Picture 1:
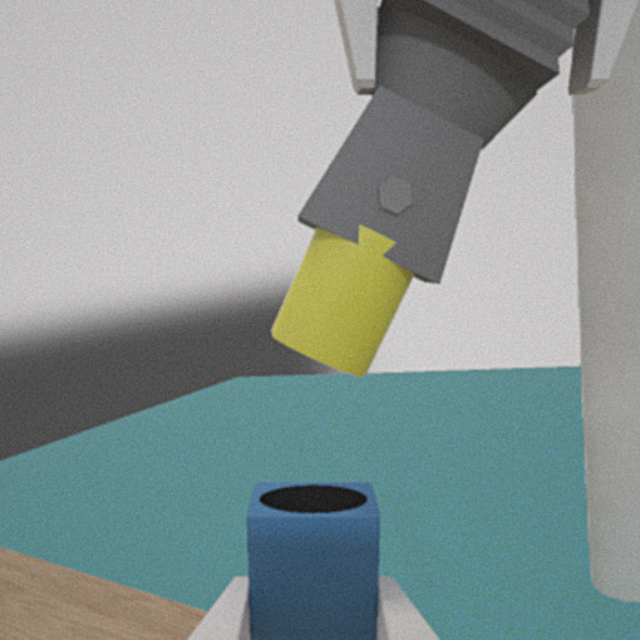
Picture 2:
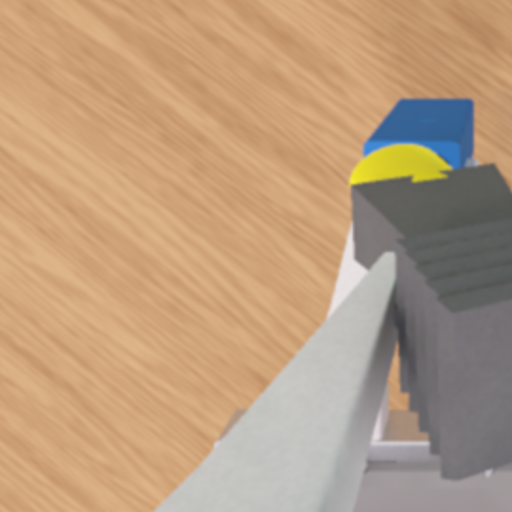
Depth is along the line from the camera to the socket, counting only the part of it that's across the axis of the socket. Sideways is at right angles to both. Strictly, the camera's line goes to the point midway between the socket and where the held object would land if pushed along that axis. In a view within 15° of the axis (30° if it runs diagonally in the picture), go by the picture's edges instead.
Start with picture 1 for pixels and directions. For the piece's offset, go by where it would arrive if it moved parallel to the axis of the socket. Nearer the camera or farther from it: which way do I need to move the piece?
Nearer the camera.
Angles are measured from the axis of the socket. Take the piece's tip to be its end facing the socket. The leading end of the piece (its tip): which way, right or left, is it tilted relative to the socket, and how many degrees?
Left, 25°
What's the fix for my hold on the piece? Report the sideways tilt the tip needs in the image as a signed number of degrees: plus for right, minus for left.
25°
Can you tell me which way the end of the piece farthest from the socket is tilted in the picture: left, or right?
Right
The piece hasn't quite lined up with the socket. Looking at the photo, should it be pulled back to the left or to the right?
It should be pulled back to the left.
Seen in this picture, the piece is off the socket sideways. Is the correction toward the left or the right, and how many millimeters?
Toward the left, 0.8 mm
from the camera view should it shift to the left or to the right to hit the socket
to the left
